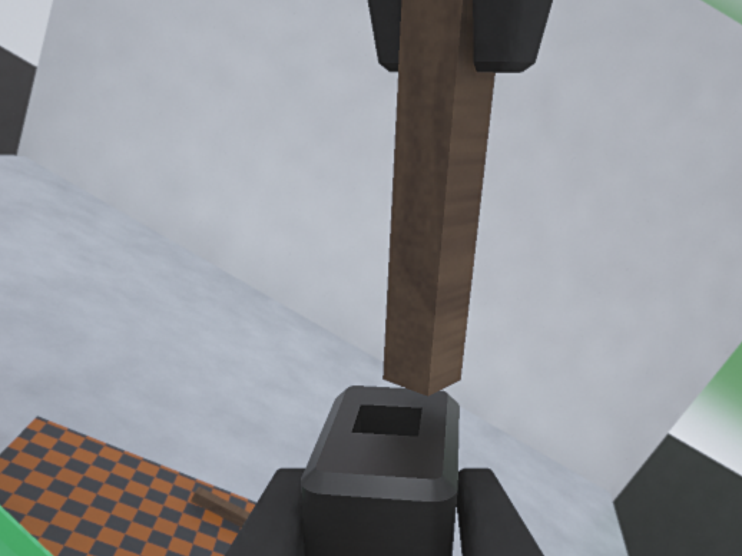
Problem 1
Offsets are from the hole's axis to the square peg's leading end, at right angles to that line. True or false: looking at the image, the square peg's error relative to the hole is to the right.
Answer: True
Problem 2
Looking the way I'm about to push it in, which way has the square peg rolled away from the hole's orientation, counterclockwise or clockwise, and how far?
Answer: Clockwise, 33°.
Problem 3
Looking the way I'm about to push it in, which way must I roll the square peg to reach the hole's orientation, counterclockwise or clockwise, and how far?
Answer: Counterclockwise, 33°.
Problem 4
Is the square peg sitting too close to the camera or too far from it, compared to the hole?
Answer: Too far
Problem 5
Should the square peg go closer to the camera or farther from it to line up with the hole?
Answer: Closer
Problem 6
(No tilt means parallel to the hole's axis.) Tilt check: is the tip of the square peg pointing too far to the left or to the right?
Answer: left
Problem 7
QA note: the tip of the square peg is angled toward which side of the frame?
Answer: Left
